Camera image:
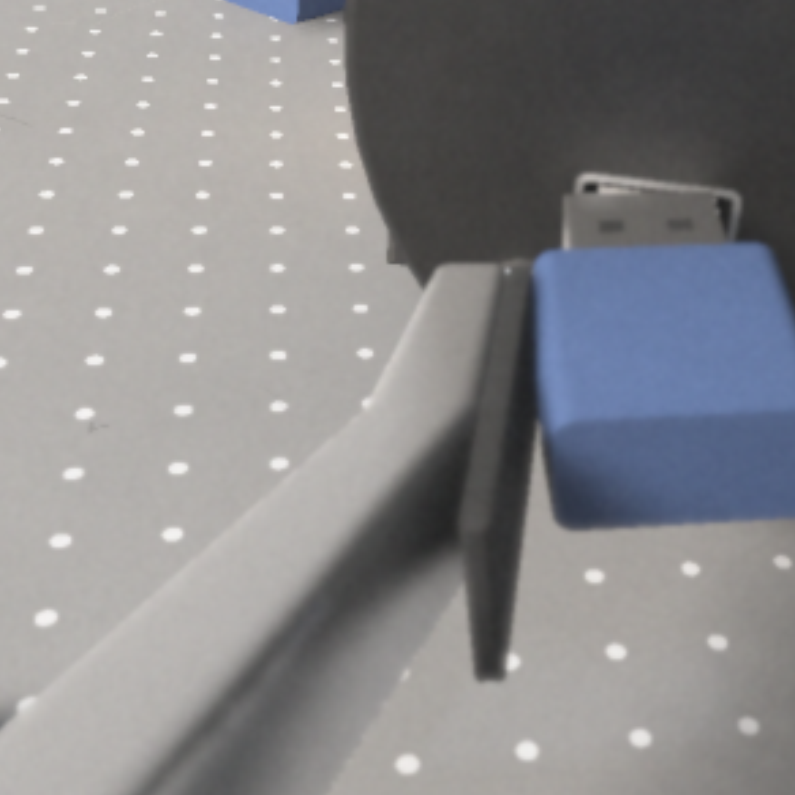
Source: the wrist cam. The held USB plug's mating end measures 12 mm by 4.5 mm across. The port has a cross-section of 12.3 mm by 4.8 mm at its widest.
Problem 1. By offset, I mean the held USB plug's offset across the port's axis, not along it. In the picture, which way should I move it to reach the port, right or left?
right
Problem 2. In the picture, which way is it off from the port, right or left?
left
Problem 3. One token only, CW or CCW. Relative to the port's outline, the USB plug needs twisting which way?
CW
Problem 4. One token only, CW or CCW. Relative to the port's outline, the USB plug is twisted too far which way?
CCW
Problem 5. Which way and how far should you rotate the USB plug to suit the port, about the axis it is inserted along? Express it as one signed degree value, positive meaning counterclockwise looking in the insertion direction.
-6°
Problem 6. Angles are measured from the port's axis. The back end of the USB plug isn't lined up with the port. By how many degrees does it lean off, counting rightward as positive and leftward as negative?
+7°
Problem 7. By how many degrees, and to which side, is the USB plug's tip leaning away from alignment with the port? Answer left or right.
7 degrees, left
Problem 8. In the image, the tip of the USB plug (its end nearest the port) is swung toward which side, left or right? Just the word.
left
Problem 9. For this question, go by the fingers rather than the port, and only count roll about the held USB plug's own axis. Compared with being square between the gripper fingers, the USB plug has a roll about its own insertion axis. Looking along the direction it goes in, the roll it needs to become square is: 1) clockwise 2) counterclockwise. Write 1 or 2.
2
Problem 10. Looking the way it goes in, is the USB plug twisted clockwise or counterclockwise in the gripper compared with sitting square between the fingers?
It's twisted clockwise in the gripper.
